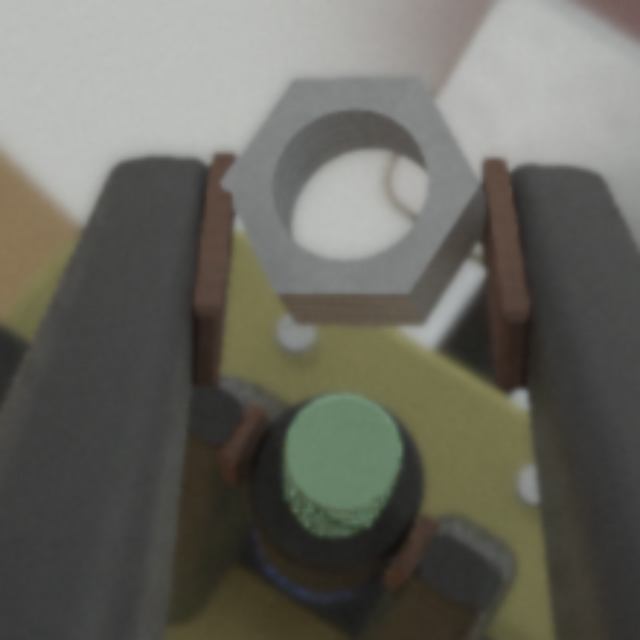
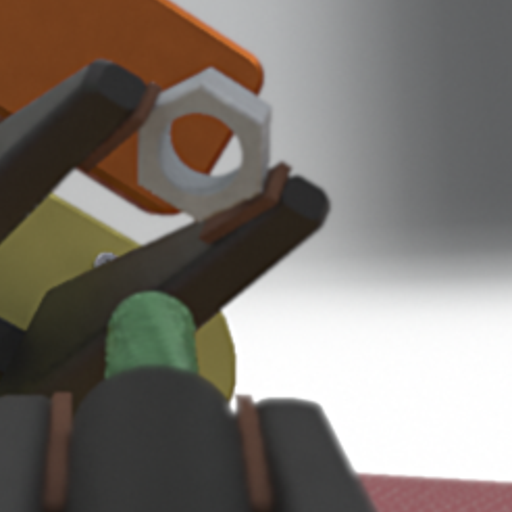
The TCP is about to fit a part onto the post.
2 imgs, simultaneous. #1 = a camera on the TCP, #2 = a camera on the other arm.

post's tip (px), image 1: x=342, y=452
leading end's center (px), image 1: x=368, y=221
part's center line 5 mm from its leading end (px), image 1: x=354, y=193
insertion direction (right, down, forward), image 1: [-0.08, 0.32, 0.94]
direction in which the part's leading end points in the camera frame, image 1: [0.10, 0.44, 0.89]
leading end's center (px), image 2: x=198, y=154
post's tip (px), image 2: x=150, y=331
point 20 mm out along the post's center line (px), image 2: x=148, y=255
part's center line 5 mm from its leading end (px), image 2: x=207, y=140
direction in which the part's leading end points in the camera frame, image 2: [-0.16, 0.34, -0.93]
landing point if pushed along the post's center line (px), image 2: x=209, y=229
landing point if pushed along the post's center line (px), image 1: x=357, y=286
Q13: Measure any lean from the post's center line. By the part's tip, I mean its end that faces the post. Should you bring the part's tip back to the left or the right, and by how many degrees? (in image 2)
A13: The right, 13°
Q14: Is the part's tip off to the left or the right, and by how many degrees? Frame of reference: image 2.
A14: The left, 13°
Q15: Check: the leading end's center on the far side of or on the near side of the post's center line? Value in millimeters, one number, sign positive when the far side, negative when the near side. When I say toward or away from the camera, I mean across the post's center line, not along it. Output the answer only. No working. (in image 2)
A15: -9.2
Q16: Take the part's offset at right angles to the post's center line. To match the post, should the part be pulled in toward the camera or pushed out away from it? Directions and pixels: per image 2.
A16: Pushed out
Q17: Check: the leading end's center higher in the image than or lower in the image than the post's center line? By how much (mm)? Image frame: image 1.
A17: 11.0 mm higher
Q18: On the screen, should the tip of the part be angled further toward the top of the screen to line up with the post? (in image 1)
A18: Yes
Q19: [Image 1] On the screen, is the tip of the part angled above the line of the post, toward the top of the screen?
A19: No
